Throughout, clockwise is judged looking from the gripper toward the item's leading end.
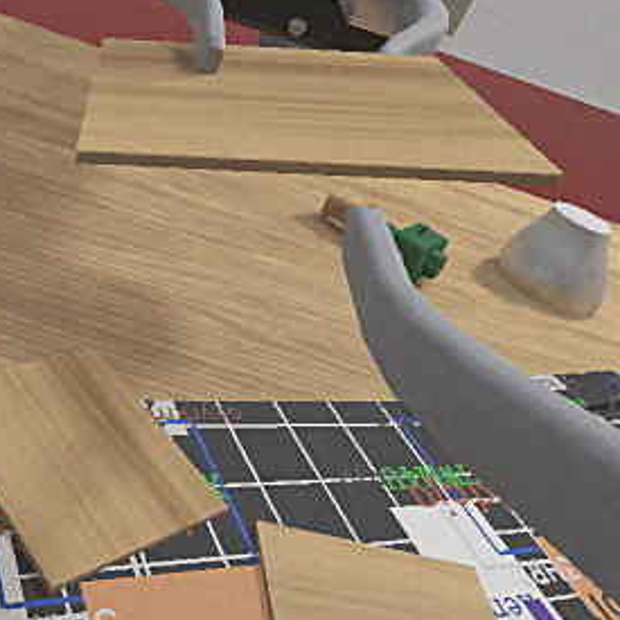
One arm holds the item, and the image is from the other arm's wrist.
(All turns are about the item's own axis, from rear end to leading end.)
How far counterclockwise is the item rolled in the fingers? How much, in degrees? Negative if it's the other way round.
-16
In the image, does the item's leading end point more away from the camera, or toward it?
toward
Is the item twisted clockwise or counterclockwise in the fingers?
clockwise
